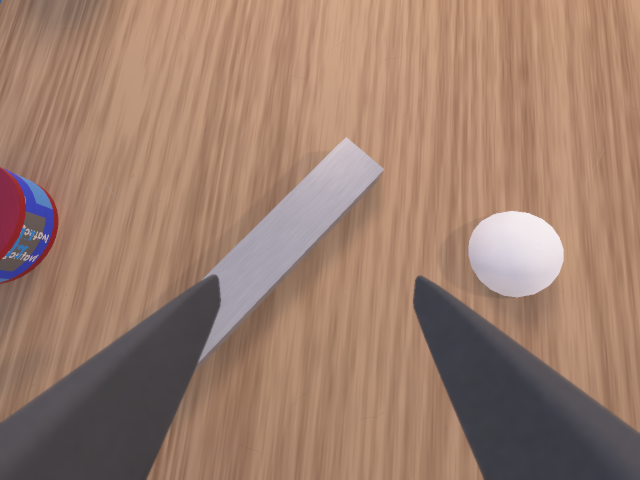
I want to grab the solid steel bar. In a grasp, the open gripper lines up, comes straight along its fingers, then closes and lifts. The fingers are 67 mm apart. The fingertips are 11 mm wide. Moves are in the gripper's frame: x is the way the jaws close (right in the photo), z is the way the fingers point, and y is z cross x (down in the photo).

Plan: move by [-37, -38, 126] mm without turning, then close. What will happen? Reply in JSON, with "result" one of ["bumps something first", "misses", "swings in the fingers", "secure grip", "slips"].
{"result": "misses"}

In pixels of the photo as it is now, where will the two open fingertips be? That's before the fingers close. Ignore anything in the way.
[212, 153] and [313, 154]

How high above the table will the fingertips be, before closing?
47 mm

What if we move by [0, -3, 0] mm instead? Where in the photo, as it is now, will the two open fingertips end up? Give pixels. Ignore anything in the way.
[218, 282] and [413, 283]

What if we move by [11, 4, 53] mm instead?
[272, 249] and [406, 250]
